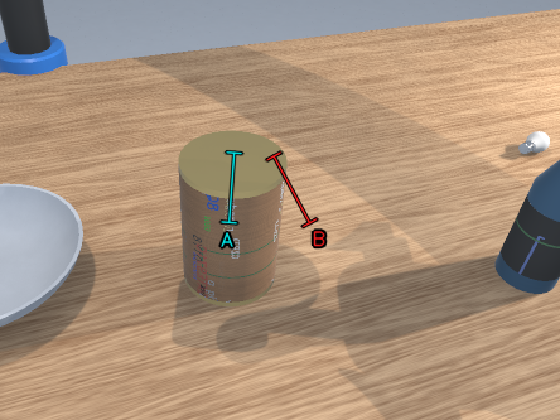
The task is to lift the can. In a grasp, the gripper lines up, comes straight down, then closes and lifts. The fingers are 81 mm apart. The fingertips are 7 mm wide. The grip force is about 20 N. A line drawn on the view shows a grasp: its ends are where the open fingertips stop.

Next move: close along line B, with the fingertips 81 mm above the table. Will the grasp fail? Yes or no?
Yes
